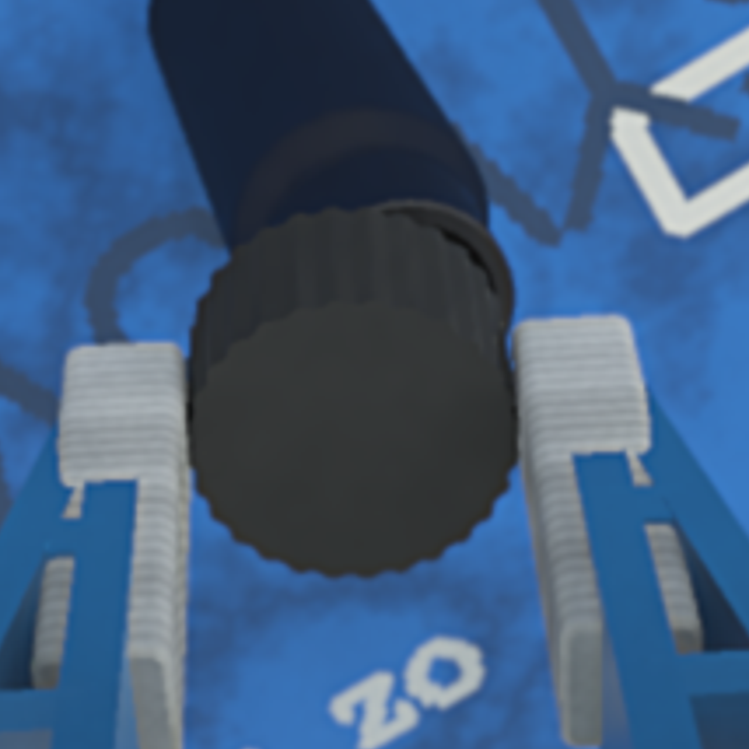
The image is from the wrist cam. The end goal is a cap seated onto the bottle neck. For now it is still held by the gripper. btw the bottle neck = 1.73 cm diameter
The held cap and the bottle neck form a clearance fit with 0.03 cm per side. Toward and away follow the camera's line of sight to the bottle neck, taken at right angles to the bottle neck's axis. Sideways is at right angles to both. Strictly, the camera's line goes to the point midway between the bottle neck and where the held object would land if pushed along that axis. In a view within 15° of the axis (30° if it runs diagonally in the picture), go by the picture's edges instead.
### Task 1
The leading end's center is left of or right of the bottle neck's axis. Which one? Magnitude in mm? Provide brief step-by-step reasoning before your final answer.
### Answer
Leading end at [347, 345], bottle neck at [402, 311]
Gap along the axis ≈ 4.7 mm
Pushed straight on, it lands at [335, 318]
Its miss has a component of 63.8 px left
Scale that way ≈ 13.67 px/mm
Offset = 63.8 / 13.67 = 4.7 mm
Answer: 4.7 mm left
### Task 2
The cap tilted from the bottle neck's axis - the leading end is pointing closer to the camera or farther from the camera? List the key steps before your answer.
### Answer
Leading end at [347, 345]
10 mm back along its center line: [351, 422]
If it were straight, that would be at [374, 407]
The difference has a component of 5.9 px farther from the camera
At about 12.88 px/mm, that's 5.9 / 12.88 = 0.5 mm
Its rear end leans asin(0.5 / 10) = 3° that way, so its leading end points closer to the camera
Answer: closer
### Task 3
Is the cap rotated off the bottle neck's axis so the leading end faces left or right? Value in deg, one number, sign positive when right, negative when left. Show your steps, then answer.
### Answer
Leading end at [347, 345]
10 mm back along its center line: [351, 422]
If it were straight, that would be at [374, 407]
The difference has a component of 27.3 px left
At about 14.67 px/mm, that's 27.3 / 14.67 = 1.9 mm
Its rear end leans asin(1.9 / 10) = 11° that way, so its leading end points right
Answer: 11
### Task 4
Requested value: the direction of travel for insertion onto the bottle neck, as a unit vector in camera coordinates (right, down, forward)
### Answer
[-0.16, -0.41, 0.90]
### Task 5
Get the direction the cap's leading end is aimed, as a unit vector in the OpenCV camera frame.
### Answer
[0.00, -0.52, 0.86]
